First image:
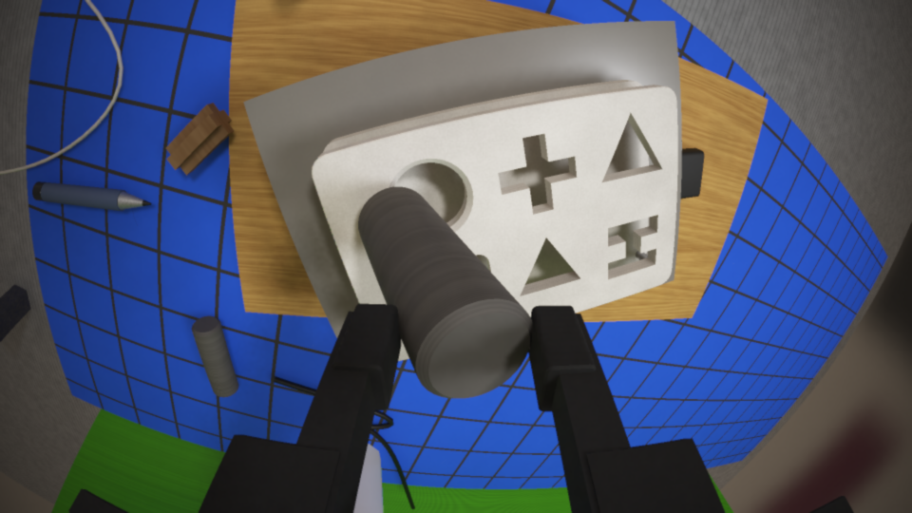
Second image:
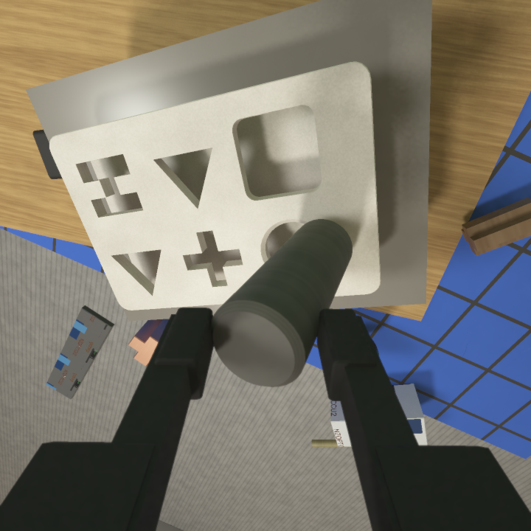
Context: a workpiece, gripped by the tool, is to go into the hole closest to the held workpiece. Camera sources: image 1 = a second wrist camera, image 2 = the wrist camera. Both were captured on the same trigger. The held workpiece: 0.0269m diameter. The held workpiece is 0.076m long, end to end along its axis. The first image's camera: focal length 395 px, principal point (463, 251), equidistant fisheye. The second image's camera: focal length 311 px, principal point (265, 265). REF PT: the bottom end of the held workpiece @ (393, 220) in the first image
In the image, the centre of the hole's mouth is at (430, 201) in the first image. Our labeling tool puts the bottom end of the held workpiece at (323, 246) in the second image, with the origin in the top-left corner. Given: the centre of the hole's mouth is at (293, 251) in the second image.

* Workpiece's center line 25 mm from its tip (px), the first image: (412, 250)
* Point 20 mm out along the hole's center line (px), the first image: (436, 222)
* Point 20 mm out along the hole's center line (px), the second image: (288, 270)
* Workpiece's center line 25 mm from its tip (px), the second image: (307, 268)
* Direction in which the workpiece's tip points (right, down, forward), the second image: [0.39, -0.40, 0.83]
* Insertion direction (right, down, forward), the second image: [0.18, -0.43, 0.88]
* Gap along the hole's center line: 3.6 mm
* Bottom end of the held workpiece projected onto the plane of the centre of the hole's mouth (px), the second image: (323, 243)
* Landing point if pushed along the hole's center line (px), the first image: (393, 216)
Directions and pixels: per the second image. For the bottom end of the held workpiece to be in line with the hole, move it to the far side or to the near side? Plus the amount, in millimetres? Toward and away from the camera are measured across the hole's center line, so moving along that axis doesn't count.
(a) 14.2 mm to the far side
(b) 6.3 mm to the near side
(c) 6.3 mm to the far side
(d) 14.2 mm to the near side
c
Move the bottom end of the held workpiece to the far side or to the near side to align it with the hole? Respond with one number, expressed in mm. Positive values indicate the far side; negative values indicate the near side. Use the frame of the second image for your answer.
6.3
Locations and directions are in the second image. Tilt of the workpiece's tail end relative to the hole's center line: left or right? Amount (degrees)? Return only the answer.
13 degrees left
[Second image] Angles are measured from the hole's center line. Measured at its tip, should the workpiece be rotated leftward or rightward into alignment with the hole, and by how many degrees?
Leftward, 13°
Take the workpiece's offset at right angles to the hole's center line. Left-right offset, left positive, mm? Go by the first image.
14.1 mm
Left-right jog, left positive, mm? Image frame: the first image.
-14.1 mm
